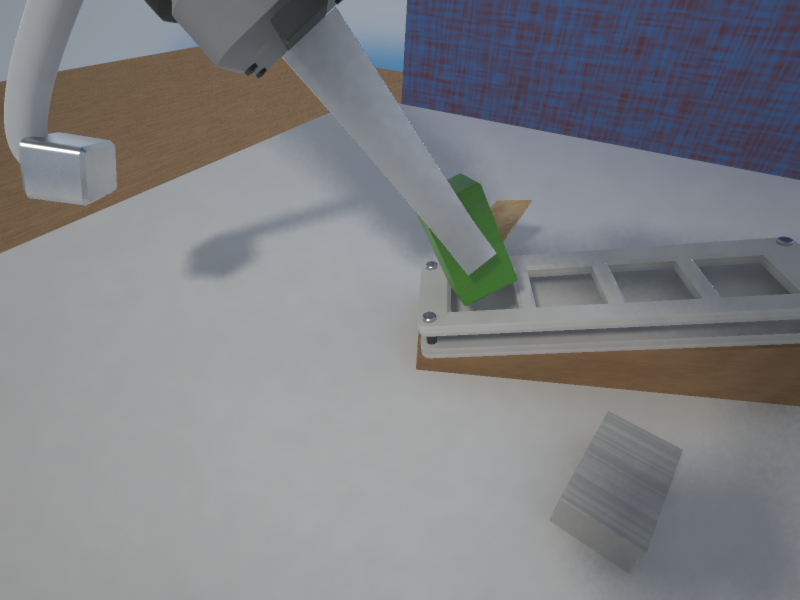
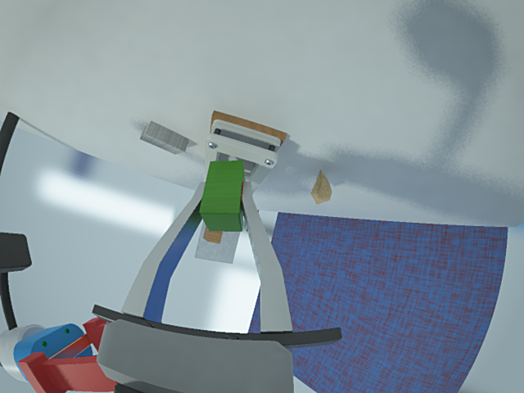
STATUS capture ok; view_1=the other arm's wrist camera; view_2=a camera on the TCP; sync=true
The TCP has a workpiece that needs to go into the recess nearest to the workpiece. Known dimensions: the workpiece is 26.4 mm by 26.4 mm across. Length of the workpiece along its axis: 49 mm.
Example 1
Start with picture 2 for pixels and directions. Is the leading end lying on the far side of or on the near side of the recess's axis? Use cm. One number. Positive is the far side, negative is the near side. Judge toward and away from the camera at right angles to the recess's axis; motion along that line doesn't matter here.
-0.03
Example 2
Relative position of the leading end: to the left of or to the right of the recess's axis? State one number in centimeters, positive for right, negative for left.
-0.42
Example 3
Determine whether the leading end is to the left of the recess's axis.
yes
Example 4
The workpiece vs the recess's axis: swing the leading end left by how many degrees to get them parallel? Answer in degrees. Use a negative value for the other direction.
-6
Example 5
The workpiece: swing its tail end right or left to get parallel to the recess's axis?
left
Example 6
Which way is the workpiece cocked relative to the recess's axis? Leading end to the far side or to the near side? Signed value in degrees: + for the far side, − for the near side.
18
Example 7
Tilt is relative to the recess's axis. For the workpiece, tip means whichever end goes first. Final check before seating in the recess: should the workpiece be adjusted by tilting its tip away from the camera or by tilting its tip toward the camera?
It should be adjusted by tilting its tip 18° toward the camera.
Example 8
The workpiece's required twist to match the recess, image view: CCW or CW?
CW
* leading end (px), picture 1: (482, 283)
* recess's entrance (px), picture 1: (482, 288)
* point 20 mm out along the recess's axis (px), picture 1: (481, 253)
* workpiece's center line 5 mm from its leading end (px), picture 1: (478, 275)
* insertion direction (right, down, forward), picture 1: [0.13, 0.80, 0.59]
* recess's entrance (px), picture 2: (235, 166)
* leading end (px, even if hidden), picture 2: (228, 171)
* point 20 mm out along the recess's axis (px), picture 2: (229, 188)
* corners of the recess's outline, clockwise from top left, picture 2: (218, 152), (257, 164), (248, 178), (216, 169)
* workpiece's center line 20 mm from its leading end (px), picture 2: (226, 190)
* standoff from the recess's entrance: 0.58 cm
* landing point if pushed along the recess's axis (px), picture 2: (230, 165)
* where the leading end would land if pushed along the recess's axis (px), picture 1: (482, 293)
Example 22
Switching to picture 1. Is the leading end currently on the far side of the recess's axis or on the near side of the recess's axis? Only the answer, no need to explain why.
near side
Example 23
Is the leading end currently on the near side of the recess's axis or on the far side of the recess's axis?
near side
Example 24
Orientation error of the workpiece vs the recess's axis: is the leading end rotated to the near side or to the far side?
near side
